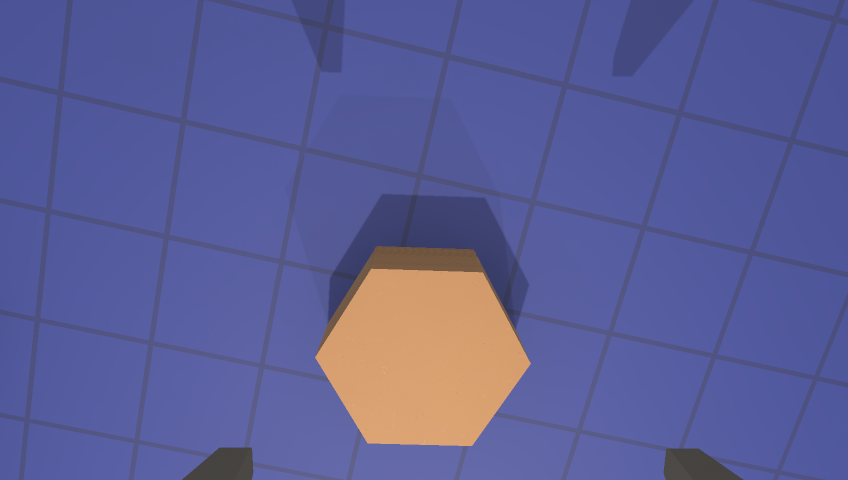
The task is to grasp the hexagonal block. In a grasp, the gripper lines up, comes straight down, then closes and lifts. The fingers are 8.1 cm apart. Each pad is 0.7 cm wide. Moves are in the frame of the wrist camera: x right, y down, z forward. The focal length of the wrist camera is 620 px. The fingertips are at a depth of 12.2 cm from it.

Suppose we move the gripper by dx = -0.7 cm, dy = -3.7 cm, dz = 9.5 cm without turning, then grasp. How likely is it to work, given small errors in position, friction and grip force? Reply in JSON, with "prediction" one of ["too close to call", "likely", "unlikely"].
{"prediction": "too close to call"}

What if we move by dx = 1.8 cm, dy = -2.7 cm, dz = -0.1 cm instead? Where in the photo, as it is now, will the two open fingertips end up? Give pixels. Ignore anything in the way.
(345, 320) and (758, 323)

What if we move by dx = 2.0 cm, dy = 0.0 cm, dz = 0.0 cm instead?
(357, 459) and (768, 460)

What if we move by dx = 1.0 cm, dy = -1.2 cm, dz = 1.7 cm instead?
(316, 378) and (677, 380)

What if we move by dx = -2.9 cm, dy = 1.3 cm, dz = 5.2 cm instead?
(198, 439) and (488, 440)

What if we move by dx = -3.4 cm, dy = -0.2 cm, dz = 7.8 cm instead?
(212, 366) and (464, 367)

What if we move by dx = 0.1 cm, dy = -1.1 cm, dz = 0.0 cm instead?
(256, 405) and (668, 406)
